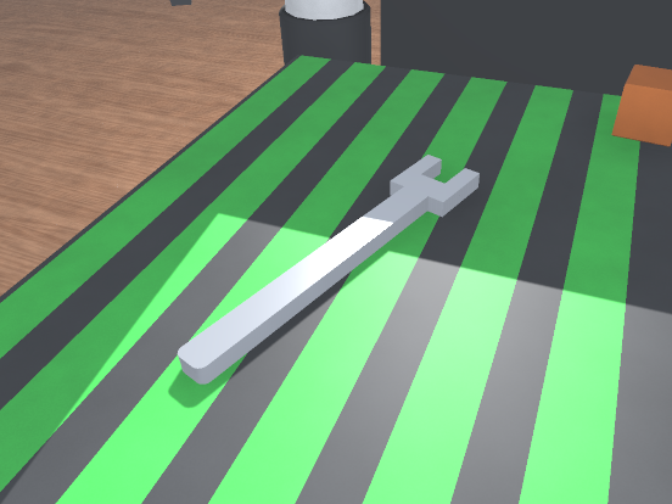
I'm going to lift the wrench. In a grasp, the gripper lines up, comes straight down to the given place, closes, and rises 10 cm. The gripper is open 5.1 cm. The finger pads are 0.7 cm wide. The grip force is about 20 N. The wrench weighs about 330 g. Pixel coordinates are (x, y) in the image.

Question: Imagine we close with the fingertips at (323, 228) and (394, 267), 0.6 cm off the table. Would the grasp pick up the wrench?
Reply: Yes.
